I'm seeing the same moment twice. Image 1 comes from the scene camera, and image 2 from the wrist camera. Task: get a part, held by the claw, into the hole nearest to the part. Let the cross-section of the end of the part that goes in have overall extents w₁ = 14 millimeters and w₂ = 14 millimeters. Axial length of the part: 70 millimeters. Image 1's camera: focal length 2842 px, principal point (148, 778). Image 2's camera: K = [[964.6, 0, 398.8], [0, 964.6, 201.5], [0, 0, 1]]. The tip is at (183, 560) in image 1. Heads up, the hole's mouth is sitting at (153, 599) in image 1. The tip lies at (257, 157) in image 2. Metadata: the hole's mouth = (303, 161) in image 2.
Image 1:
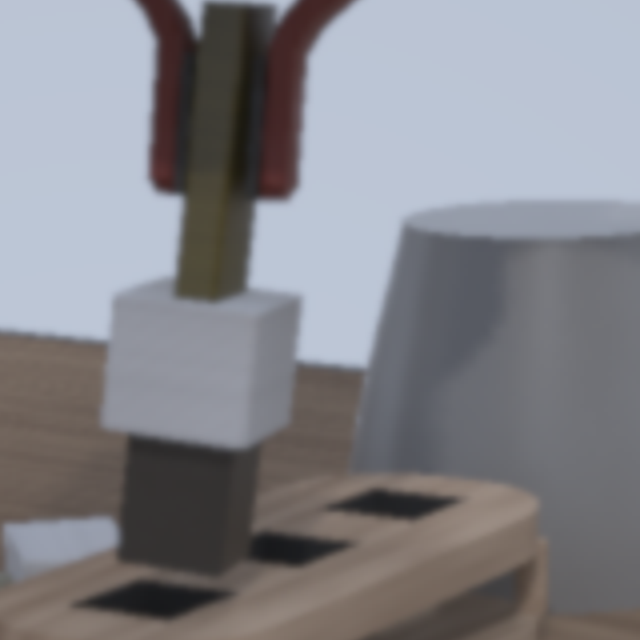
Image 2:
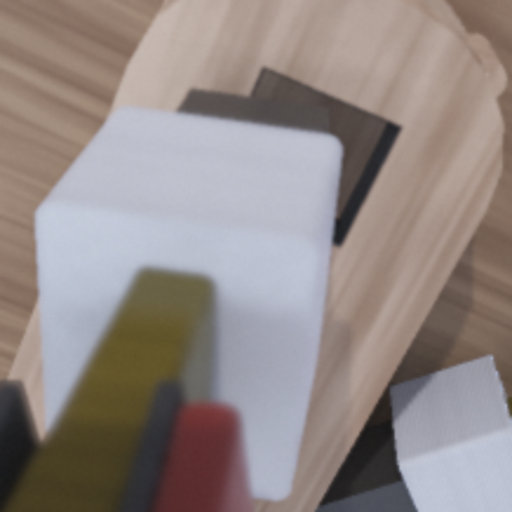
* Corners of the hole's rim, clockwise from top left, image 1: (68, 605), (139, 578), (238, 593), (169, 621)
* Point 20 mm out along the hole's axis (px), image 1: (149, 449)
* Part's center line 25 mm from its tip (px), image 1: (203, 368)
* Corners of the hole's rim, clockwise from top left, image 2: (264, 69), (399, 127), (339, 245), (209, 194)
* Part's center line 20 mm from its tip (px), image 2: (215, 259)
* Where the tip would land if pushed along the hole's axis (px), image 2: (260, 136)
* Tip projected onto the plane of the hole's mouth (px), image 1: (184, 605)
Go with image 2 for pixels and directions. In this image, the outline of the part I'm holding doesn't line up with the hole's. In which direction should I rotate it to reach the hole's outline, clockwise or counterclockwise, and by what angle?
Clockwise, 18°.
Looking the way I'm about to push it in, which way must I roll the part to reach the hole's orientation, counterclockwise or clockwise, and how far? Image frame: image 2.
Clockwise, 18°.
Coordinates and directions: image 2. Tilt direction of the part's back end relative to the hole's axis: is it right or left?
Left
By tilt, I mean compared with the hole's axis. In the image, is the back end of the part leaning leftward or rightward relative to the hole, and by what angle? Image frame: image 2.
Leftward, 7°
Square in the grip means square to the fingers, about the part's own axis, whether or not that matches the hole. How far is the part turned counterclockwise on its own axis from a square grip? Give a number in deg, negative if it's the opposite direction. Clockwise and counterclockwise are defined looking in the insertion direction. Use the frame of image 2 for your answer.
-8
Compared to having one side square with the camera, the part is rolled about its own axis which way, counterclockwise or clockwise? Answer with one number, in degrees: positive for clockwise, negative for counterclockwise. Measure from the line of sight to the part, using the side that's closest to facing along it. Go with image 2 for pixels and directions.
-16
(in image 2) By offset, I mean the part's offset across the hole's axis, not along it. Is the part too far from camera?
No
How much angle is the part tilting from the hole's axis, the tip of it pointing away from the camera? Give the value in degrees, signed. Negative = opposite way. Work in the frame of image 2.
-3
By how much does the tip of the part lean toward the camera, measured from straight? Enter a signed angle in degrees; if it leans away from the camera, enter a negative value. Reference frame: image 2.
3°
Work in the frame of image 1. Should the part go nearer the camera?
No
